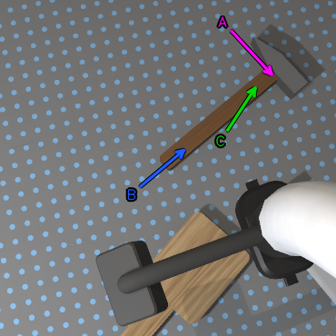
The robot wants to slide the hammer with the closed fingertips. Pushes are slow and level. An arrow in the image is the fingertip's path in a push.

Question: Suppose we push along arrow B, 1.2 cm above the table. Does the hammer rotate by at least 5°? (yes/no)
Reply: no
